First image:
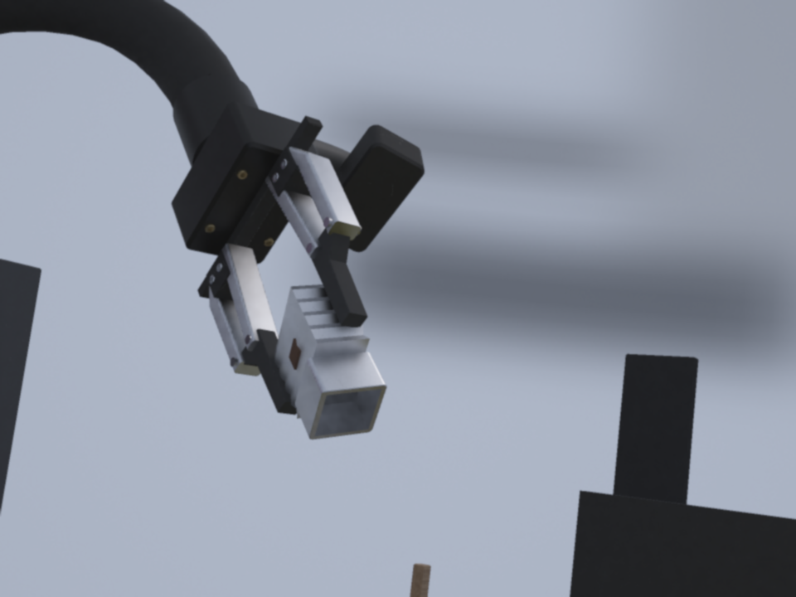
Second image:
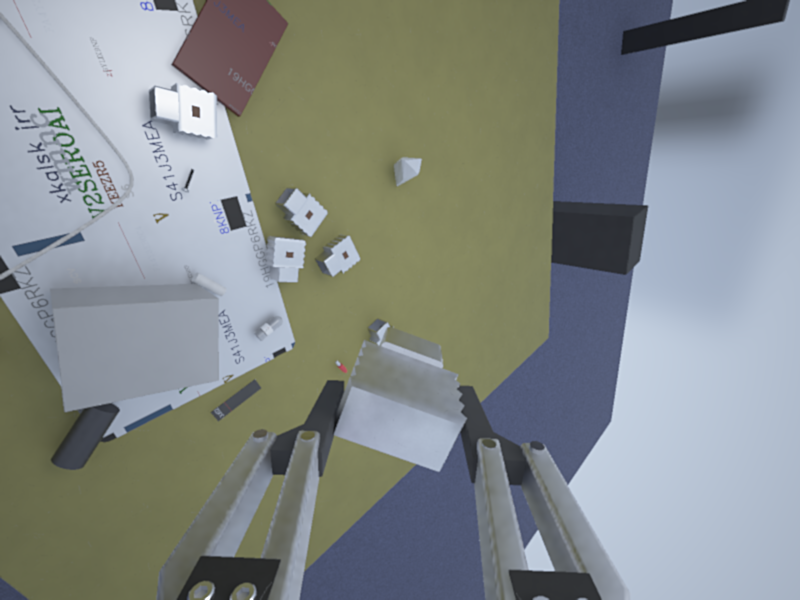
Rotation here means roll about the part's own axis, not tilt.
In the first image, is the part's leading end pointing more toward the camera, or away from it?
toward

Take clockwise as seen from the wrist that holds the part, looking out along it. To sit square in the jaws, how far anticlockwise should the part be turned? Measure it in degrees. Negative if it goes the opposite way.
18

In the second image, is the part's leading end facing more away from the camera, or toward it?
away
